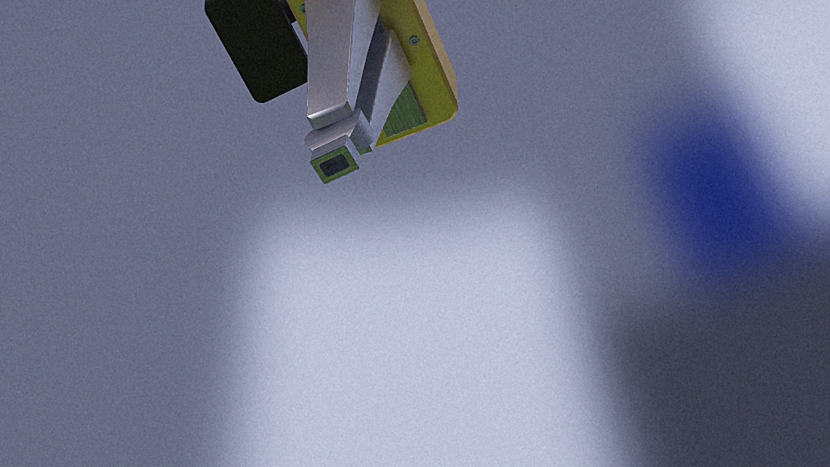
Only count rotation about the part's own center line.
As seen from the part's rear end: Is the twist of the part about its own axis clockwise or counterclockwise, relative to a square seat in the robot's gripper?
Clockwise

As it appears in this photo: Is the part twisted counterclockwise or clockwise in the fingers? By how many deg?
5 degrees counterclockwise
